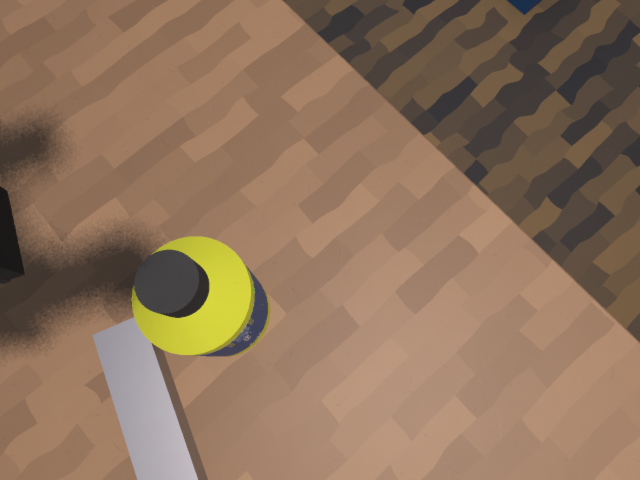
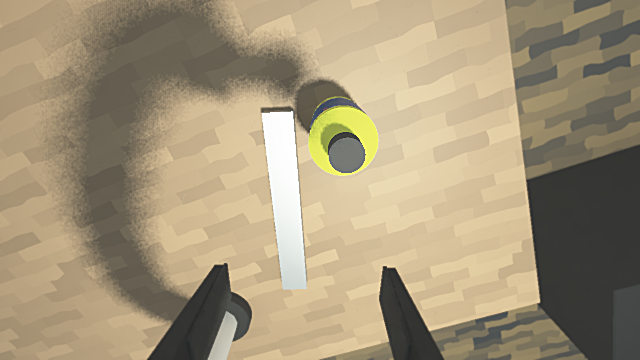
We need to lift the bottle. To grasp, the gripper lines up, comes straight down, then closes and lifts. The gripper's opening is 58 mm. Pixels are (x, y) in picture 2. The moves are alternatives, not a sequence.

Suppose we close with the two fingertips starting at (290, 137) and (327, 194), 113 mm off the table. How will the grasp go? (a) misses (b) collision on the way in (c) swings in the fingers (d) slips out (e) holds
a

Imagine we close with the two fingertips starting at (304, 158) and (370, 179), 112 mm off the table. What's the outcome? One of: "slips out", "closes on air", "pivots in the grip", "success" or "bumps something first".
slips out

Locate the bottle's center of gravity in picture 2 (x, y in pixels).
(340, 133)
